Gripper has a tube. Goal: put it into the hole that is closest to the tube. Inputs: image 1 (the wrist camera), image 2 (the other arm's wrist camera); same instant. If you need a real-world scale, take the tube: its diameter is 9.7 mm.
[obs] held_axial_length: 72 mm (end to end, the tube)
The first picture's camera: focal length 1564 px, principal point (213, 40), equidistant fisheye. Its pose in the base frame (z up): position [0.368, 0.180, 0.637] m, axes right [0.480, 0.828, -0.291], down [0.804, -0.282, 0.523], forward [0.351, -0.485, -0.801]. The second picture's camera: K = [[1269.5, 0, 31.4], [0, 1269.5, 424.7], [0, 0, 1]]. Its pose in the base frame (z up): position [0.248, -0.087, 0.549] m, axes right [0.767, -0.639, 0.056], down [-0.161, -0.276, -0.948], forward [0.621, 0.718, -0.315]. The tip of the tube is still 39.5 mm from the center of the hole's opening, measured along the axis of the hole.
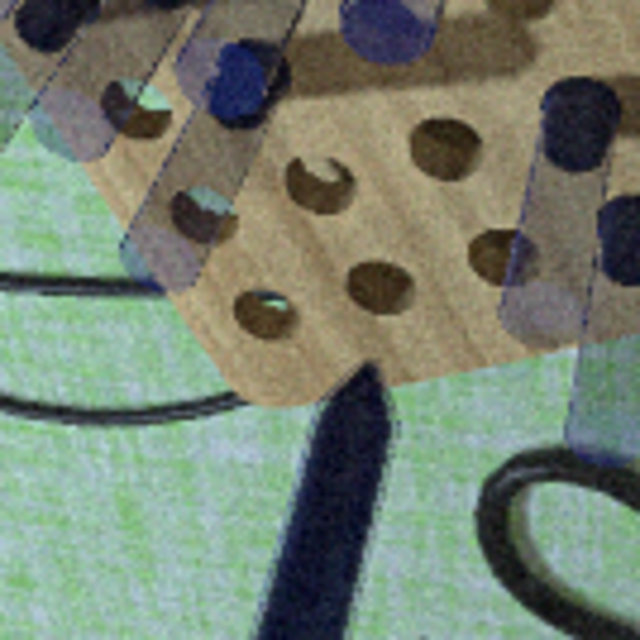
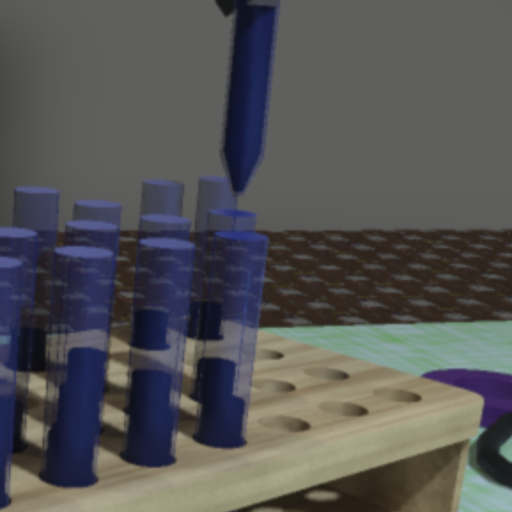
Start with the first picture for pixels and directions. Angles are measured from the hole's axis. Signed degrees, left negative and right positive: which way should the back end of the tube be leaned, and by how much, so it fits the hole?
-3°

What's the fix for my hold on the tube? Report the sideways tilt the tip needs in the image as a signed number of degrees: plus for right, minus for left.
3°

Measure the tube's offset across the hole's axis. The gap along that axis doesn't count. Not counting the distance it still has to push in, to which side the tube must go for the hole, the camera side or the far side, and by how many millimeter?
To the camera side, 3 mm.

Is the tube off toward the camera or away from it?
away
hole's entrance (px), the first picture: (446, 149)
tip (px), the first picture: (370, 364)
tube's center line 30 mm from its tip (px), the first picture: (318, 569)
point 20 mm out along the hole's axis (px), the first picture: (417, 244)
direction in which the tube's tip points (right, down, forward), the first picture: [0.25, -0.54, 0.81]
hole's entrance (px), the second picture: (207, 364)
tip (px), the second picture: (237, 195)
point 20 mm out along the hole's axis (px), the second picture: (216, 280)
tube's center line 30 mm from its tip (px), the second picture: (251, 55)
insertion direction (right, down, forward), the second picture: [-0.06, 0.95, 0.31]
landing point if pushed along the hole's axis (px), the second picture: (219, 366)
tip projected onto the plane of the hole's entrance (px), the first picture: (434, 161)
